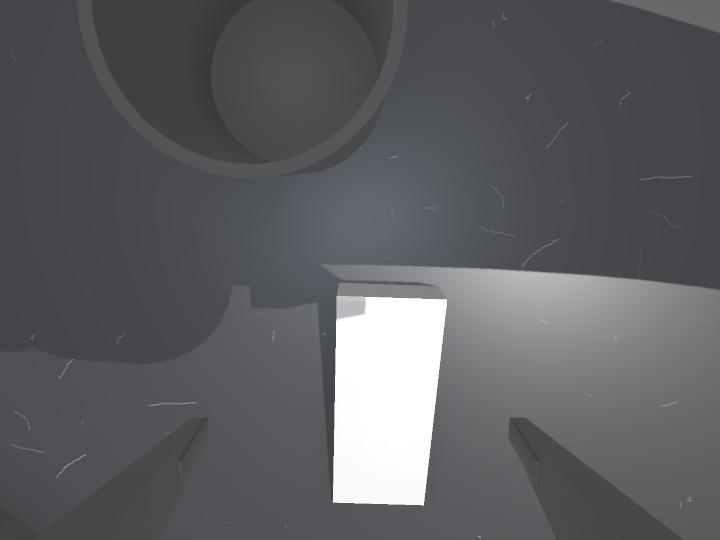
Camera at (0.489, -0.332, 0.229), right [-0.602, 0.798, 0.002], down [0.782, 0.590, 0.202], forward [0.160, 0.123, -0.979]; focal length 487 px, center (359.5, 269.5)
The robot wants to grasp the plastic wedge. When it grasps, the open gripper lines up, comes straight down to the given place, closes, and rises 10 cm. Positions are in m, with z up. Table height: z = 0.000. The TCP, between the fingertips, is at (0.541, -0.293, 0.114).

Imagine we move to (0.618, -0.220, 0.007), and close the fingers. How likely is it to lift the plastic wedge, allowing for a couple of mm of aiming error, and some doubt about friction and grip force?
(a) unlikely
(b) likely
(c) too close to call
a

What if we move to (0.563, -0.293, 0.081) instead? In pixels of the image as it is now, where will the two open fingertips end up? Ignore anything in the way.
(201, 425) and (434, 425)

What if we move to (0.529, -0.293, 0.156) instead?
(172, 505) and (629, 505)
